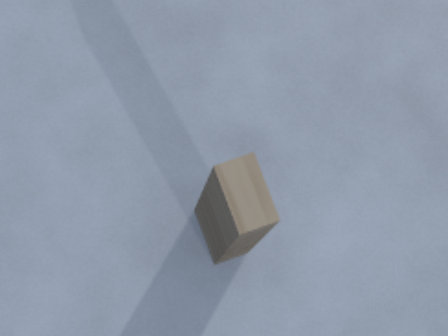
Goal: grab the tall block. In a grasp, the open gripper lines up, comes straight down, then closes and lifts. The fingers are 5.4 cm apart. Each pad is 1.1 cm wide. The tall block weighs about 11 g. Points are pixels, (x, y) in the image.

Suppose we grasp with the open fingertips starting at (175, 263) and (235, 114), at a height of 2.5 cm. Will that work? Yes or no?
No
